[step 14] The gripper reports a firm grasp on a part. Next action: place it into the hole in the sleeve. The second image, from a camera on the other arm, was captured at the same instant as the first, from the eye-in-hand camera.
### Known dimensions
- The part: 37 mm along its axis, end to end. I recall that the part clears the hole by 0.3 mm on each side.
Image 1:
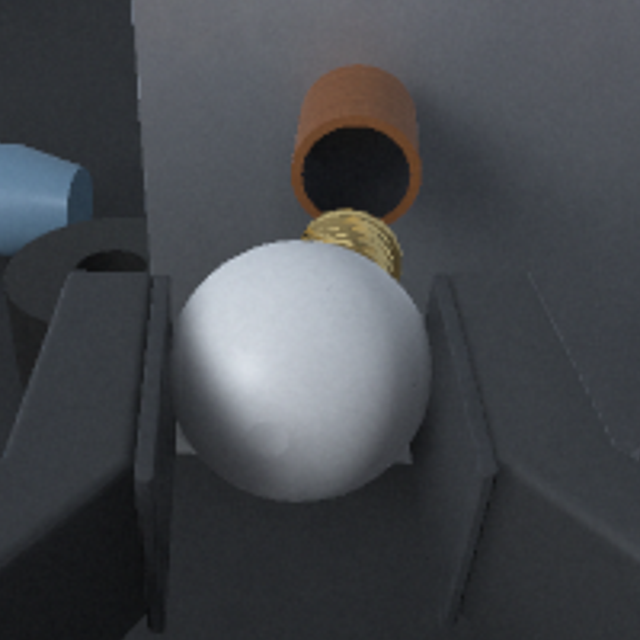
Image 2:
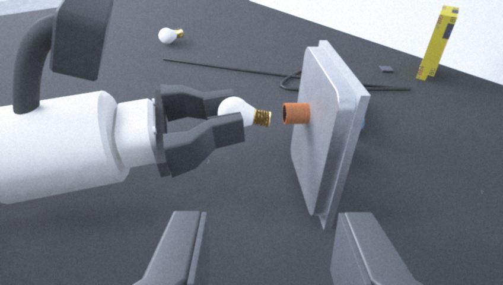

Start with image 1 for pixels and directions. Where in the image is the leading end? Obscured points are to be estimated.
(350, 258)
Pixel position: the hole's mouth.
(355, 175)
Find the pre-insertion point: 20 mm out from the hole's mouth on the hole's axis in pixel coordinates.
(351, 264)
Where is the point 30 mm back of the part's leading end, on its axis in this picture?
(289, 393)
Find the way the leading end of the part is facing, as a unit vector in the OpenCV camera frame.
[0.27, -0.21, 0.94]
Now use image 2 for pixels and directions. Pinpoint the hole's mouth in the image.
(284, 113)
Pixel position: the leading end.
(269, 119)
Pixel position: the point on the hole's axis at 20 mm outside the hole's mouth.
(256, 114)
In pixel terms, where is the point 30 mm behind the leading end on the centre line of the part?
(228, 112)
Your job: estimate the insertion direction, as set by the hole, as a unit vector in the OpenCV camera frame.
[0.99, -0.03, 0.12]
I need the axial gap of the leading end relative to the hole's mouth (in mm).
10.4 mm
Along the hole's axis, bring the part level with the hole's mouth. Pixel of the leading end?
(283, 119)
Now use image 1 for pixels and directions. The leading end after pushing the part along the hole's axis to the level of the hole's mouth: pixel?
(352, 213)
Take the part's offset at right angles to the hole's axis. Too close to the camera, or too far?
Too far.
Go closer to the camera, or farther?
Closer.
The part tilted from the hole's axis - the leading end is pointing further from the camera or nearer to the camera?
Further
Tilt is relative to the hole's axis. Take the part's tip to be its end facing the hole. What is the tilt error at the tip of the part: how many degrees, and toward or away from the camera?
8° away from the camera
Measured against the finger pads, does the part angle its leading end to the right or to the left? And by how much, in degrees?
Right, 16 degrees
